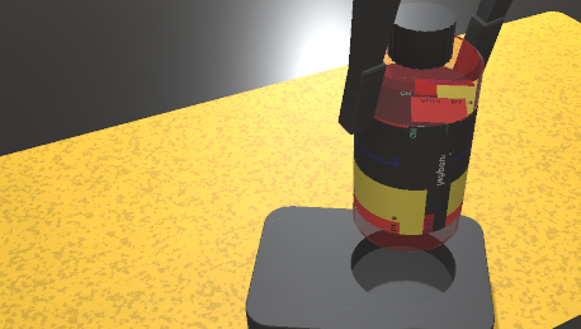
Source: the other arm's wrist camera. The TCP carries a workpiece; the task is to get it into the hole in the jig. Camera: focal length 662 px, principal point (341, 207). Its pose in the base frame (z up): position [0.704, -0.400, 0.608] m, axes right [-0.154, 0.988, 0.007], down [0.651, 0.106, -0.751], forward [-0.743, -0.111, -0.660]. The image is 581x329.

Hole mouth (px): (403, 263)
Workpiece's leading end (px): (405, 218)
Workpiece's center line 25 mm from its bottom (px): (410, 164)
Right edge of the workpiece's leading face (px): (453, 222)
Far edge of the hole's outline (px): (406, 228)
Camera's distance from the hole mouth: 26.3 cm
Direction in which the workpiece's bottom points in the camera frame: [0.00, 0.76, 0.65]
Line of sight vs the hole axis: 44°
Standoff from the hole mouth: 24.3 mm
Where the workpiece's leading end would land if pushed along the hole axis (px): (401, 263)
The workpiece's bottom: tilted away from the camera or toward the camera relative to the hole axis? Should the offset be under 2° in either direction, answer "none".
none
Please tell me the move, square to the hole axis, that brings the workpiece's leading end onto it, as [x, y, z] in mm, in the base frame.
[-0.2, 0.7, 0.0]
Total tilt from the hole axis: 1°
